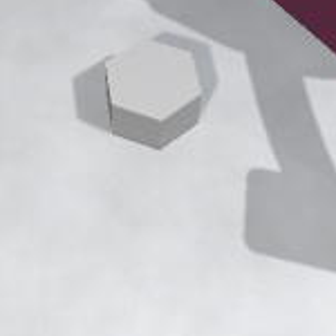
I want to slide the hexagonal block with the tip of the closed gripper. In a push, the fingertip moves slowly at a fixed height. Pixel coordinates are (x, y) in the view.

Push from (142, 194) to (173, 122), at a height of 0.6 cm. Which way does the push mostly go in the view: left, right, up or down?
up

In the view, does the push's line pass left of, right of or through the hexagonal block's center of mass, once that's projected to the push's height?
Right of it

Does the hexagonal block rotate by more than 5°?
Yes.
